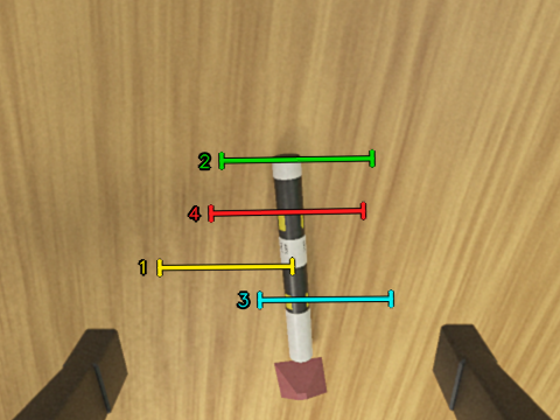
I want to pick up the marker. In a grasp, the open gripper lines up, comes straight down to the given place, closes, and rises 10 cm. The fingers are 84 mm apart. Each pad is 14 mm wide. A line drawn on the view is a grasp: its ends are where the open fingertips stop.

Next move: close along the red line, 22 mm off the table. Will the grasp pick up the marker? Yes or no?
No
